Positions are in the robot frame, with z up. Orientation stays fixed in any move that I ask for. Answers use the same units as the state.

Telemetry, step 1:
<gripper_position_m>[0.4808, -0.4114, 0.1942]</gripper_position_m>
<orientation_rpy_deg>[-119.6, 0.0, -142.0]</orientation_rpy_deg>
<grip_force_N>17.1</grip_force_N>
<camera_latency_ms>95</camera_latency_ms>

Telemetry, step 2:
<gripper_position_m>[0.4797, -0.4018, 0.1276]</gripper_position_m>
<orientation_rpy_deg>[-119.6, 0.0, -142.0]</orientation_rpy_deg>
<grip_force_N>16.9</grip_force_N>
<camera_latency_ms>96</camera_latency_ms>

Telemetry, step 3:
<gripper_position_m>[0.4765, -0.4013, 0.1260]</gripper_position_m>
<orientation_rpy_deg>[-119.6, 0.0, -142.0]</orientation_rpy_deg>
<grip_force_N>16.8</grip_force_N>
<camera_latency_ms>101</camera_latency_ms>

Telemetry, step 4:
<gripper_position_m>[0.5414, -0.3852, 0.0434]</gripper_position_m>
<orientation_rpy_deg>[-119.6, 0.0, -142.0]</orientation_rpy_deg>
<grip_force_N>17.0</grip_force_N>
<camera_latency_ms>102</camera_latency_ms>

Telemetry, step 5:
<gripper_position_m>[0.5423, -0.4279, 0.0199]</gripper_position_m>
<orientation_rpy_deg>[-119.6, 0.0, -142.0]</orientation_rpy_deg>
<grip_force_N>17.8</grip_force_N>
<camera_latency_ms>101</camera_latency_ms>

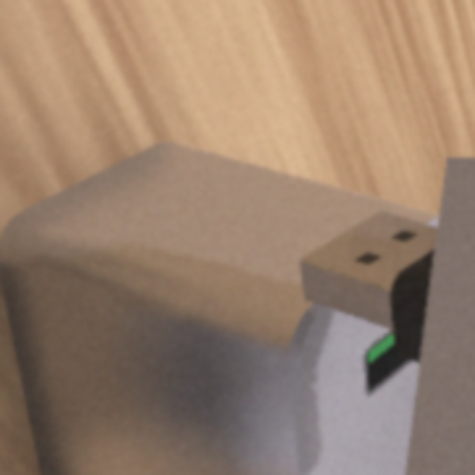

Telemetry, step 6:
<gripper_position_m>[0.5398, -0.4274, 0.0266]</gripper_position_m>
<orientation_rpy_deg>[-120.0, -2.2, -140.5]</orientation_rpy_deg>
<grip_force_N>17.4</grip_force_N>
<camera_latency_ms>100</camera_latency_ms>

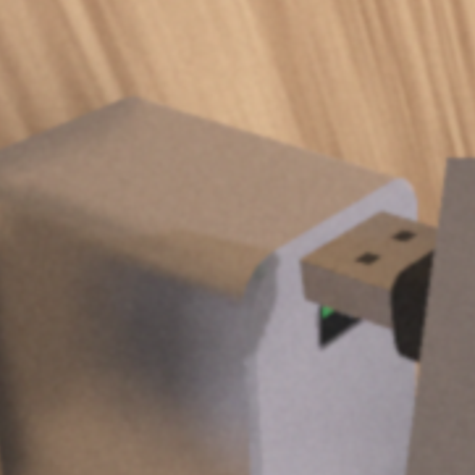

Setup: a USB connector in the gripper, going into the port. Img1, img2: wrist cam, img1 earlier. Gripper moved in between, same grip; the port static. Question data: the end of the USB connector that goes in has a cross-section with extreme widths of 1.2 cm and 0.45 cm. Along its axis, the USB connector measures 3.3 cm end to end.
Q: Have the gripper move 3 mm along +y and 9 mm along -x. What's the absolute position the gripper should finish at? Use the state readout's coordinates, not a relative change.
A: [0.5308, -0.4244, 0.0266]
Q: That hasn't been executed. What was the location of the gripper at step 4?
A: [0.5414, -0.3852, 0.0434]
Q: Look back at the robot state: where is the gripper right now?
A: [0.5398, -0.4274, 0.0266]
